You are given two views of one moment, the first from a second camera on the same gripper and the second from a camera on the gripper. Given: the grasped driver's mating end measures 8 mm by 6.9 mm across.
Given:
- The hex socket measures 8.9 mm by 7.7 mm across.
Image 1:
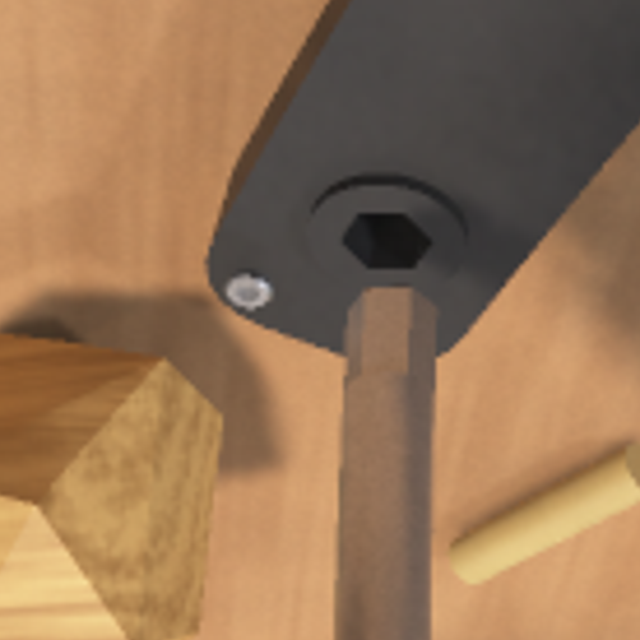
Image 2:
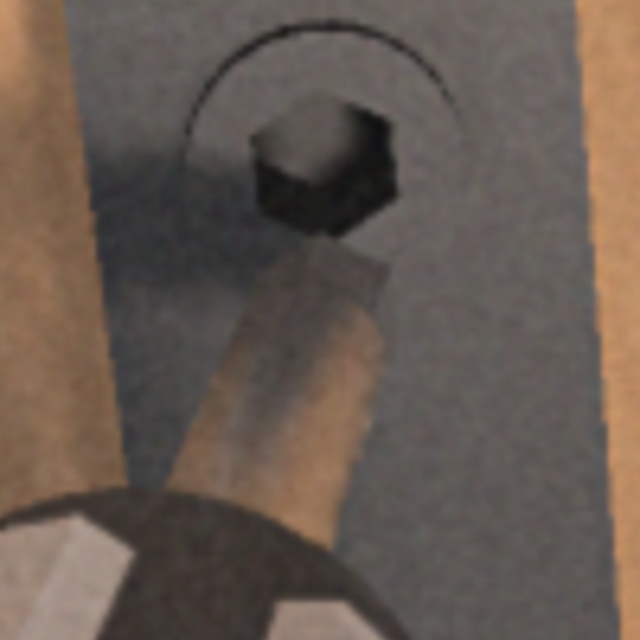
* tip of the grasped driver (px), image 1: (392, 305)
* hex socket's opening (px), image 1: (386, 241)
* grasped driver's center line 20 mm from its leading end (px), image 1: (386, 493)
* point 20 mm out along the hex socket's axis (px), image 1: (353, 394)
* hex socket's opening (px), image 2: (324, 167)
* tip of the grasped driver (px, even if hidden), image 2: (328, 305)
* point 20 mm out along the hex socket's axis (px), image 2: (349, 299)
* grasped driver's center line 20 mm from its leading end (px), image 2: (283, 426)
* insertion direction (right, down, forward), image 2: [-0.04, -0.50, 0.87]
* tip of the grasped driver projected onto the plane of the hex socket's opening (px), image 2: (316, 231)
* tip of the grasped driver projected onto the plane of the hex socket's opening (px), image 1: (409, 222)
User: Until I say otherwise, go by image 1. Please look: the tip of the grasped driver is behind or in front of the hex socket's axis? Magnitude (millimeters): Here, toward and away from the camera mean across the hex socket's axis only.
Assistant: 3 mm in front
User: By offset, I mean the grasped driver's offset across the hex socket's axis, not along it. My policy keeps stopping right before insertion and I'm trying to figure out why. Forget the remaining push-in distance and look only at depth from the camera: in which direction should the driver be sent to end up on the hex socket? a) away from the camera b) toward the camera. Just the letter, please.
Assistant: a
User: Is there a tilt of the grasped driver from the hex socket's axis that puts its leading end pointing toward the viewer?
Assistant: yes
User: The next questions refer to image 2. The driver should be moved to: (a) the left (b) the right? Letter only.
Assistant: b
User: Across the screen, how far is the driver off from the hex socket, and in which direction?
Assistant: 1 mm to the left
